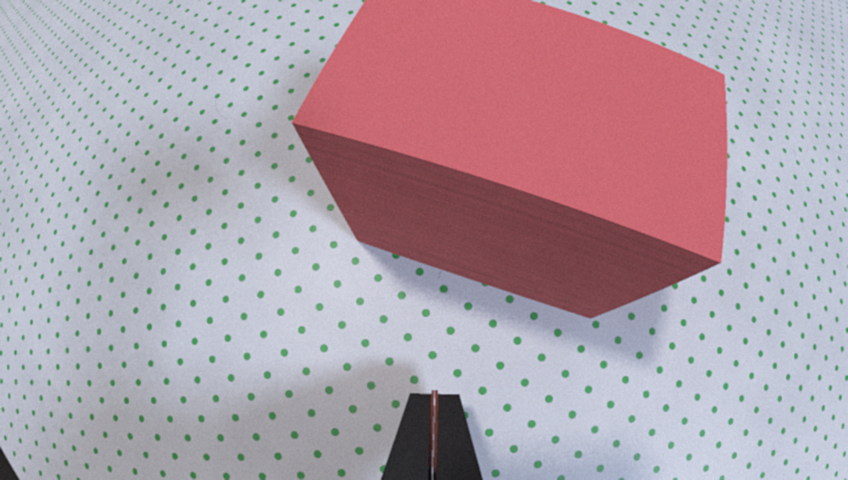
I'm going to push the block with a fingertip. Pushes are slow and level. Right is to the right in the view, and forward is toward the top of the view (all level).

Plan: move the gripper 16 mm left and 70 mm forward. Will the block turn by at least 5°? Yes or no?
Yes

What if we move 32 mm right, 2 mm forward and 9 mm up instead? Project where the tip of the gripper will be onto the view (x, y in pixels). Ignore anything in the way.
[547, 400]

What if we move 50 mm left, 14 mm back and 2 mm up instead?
[271, 448]
